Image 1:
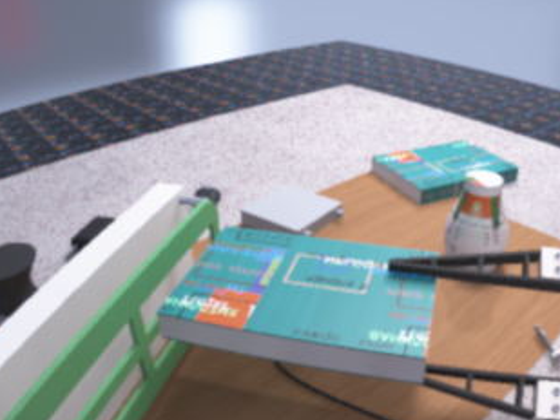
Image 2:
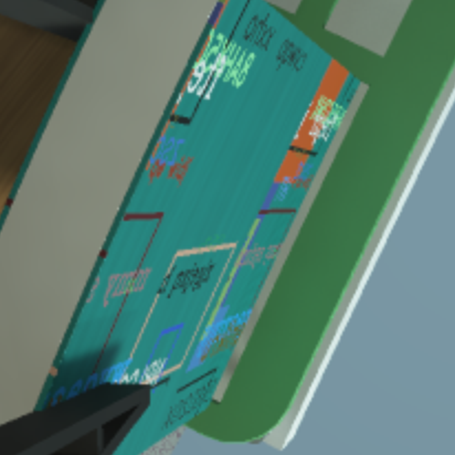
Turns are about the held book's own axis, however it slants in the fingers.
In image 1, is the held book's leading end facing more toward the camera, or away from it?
away
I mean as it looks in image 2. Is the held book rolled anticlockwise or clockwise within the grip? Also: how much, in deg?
26 deg clockwise
